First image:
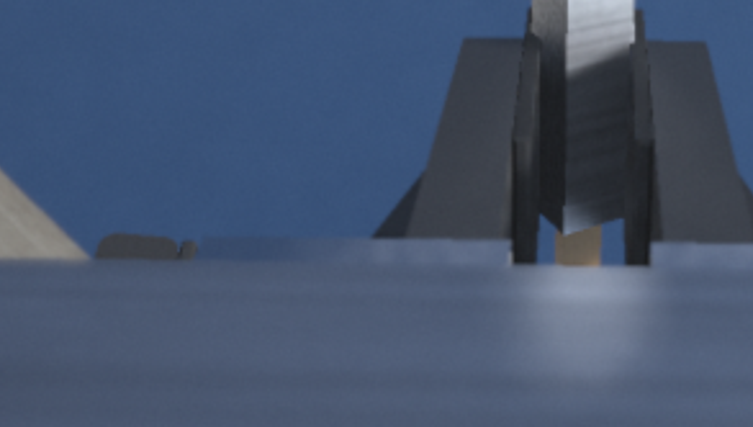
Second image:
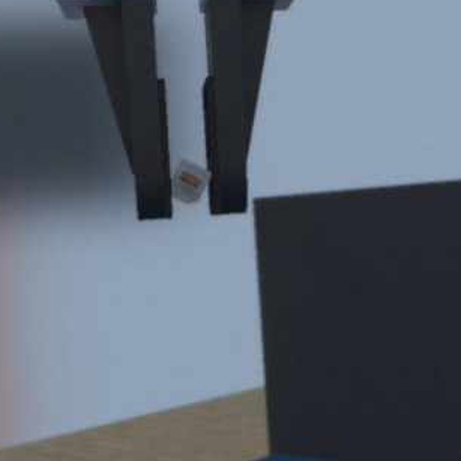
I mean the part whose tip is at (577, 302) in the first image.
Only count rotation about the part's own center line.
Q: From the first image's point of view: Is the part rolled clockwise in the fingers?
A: No

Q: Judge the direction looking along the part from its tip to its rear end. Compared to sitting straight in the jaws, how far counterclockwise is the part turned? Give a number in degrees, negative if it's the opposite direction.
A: -31
